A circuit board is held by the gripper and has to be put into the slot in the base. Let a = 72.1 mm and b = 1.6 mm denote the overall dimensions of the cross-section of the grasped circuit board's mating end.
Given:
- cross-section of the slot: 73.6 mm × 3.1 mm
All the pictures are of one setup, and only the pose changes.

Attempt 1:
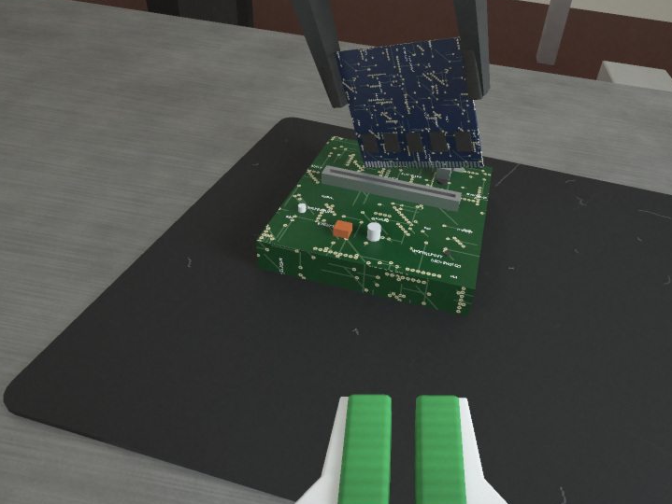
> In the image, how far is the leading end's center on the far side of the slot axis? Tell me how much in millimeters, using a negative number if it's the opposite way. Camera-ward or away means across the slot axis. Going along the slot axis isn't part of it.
-0.3
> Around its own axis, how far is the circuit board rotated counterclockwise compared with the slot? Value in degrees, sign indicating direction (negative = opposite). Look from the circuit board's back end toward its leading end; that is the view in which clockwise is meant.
-13
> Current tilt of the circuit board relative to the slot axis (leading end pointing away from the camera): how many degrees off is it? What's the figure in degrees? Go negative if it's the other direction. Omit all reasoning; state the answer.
-7

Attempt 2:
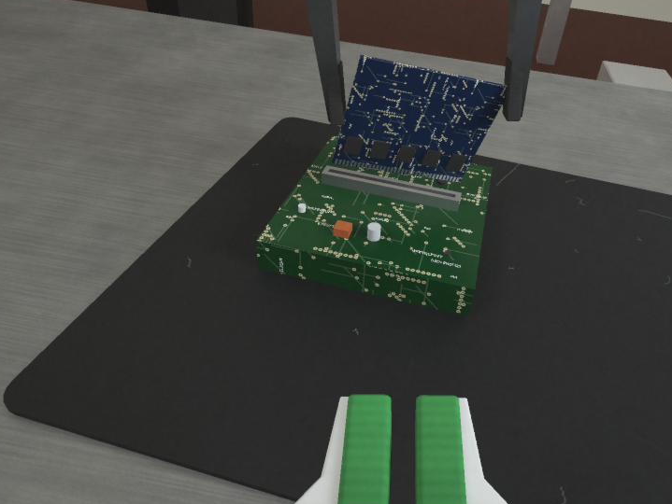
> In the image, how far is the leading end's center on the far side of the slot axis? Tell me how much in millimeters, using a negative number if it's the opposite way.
-6.2
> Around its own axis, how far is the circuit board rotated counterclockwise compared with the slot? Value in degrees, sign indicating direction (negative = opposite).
+19
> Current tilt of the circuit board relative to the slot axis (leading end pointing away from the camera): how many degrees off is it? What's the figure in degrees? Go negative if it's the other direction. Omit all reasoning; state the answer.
+12

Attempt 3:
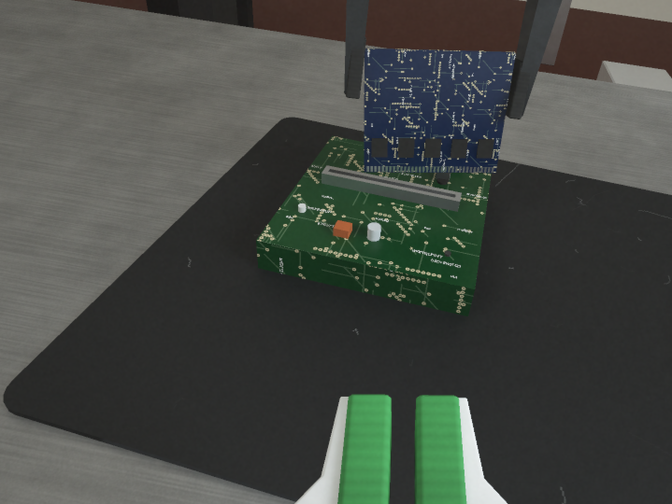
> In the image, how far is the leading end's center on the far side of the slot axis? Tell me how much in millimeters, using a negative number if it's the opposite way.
-3.6
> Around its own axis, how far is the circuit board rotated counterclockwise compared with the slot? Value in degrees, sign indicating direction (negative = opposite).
+16
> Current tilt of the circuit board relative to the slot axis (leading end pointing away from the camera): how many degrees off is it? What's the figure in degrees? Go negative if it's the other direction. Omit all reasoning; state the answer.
-1

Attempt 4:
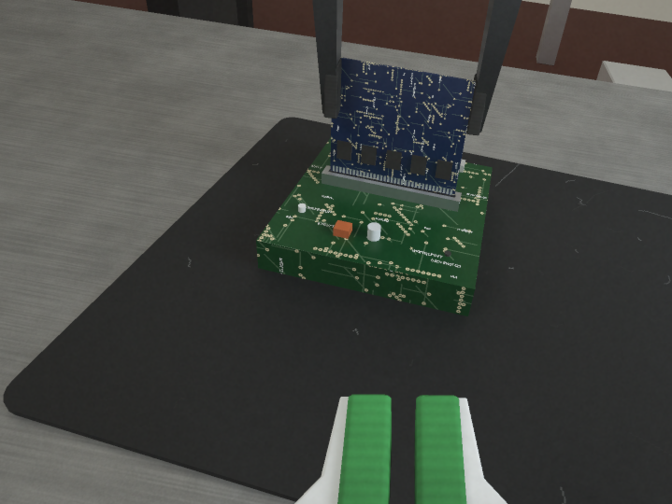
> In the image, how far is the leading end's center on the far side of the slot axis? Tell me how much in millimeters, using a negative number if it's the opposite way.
+0.1
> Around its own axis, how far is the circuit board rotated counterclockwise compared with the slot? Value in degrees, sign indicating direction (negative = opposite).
0
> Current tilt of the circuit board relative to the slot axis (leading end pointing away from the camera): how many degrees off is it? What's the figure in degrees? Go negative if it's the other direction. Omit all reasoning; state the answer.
0
